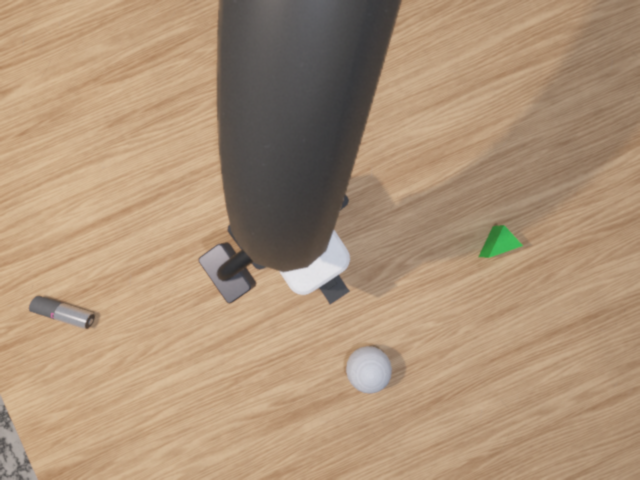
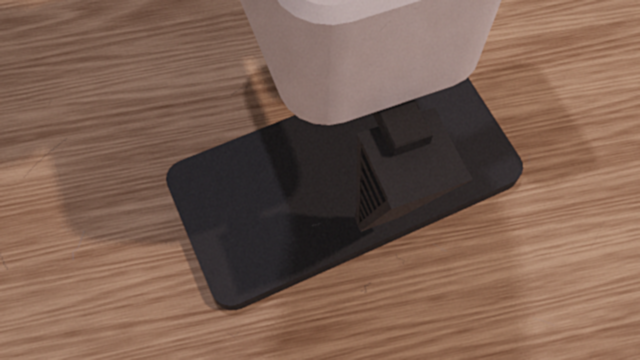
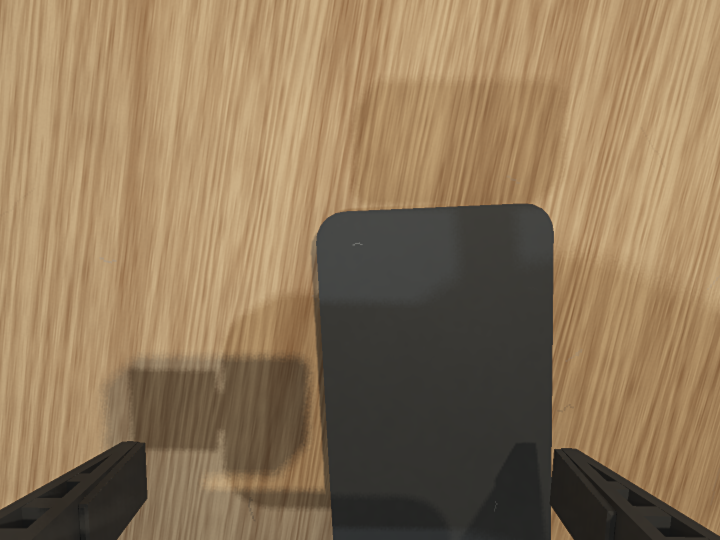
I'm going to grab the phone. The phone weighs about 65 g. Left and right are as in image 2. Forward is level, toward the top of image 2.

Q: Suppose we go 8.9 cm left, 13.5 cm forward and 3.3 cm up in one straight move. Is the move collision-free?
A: Yes.
